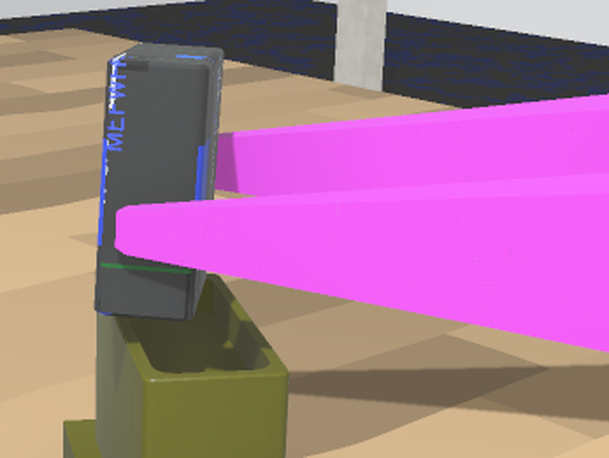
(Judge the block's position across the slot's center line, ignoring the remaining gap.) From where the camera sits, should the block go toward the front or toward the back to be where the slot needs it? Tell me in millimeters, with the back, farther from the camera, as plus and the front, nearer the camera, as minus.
-7.3 mm

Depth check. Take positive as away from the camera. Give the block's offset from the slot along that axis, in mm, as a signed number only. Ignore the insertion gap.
+7.3

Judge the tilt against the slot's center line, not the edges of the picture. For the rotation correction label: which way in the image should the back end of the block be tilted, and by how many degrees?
Left, 2°

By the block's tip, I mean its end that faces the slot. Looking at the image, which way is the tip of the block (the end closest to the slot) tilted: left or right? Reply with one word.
left

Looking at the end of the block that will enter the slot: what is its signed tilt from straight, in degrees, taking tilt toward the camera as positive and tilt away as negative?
5°

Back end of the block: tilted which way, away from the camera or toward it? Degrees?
Away from the camera, 5°

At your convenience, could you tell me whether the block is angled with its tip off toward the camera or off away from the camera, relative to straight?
Toward

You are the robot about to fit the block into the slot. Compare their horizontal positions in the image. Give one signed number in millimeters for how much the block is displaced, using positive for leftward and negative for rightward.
+5.8 mm
